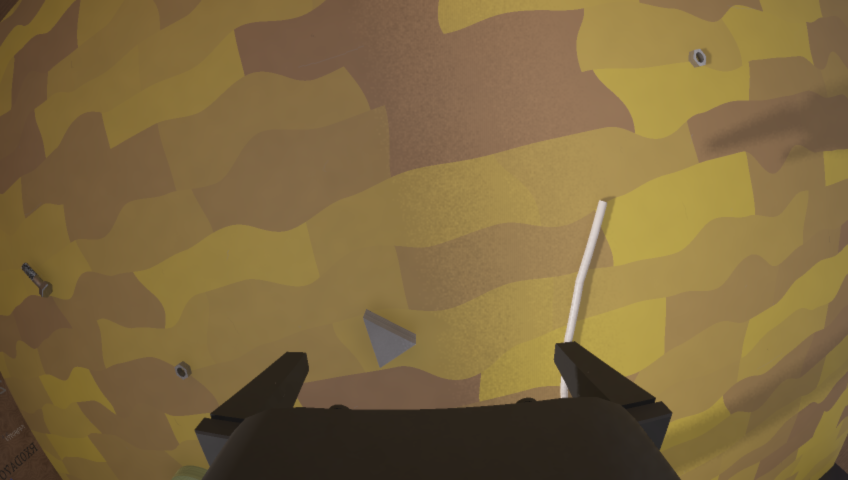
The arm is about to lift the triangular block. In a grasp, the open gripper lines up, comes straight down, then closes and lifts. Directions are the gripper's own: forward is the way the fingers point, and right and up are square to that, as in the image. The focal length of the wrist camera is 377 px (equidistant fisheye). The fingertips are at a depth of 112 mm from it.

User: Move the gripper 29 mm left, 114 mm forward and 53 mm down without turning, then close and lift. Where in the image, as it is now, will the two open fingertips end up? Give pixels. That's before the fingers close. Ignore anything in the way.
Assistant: (325, 346) and (446, 344)

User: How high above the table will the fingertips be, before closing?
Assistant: 17 mm

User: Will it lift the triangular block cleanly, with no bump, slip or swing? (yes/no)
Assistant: no

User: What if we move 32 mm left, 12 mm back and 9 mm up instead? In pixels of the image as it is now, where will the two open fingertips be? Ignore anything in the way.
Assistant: (200, 346) and (458, 351)

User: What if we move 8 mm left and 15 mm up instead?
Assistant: (276, 317) and (532, 310)

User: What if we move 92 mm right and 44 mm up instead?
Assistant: (601, 212) and (765, 210)

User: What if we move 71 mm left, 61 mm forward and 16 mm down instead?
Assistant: (220, 324) and (363, 327)

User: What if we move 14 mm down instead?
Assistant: (314, 397) and (550, 388)

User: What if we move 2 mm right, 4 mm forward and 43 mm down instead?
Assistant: (334, 451) and (542, 443)

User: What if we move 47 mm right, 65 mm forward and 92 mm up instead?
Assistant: (437, 92) and (601, 97)

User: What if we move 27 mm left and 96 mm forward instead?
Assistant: (310, 277) and (450, 273)
